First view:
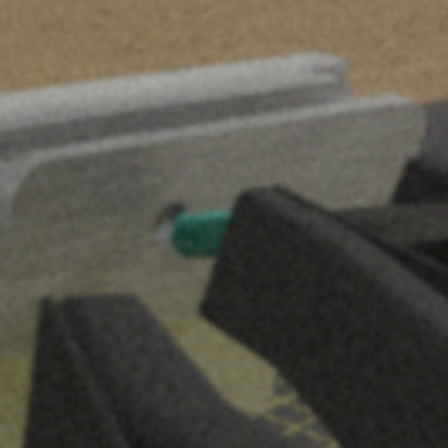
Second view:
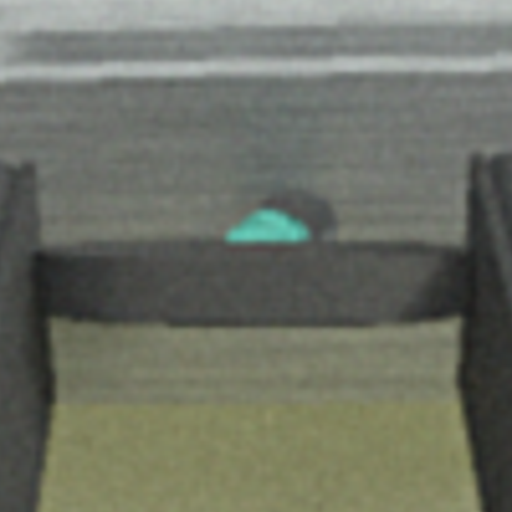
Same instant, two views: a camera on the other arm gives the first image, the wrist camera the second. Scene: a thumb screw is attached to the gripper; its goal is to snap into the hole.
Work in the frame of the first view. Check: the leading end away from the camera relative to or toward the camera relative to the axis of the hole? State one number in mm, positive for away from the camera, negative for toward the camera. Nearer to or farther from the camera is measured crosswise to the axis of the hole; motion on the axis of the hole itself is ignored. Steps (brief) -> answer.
The first view: leading end at [184, 235], hole at [170, 224]
The second view: leading end at [271, 250], hole at [295, 227]
Let g be the gap along the axis, d the offset away from the first view's camera, and s the offset downward in the first view
s ≈ 0.9 mm
In the first view it looks 3.2 mm out along the axis: 0.8 g + 0.6 d = 3.2
In the second view it looks -2.3 mm across the axis (right is positive): 0.93 d - 0.36 s = -2.3
Solving: g = 5.6 mm, d = -2.1 mm
Final answer: -2.1
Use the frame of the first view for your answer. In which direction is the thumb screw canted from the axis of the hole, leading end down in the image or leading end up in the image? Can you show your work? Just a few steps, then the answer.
Leading end at [184, 235]
30 mm back along its center line: [330, 230]
If it were straight, that would be at [327, 296]
The difference has a component of 61.9 px up in the image
At about 6.38 px/mm, that's 61.9 / 6.38 = 9.7 mm
Its rear end leans asin(9.7 / 30) = 19° that way, so its leading end points down in the image
Final answer: Down
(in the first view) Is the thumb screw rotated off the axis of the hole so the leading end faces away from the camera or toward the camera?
Away
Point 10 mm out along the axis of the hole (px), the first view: [213, 242]
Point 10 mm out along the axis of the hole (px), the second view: [294, 270]
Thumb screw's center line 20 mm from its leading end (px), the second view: [262, 265]
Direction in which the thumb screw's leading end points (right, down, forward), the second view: [0.05, -0.03, 1.00]
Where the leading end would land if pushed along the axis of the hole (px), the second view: [272, 228]
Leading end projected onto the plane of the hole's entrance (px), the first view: [161, 225]
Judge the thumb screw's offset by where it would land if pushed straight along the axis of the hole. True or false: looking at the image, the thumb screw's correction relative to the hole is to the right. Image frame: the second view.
True
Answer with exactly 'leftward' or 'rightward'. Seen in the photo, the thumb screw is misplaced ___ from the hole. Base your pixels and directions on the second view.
leftward
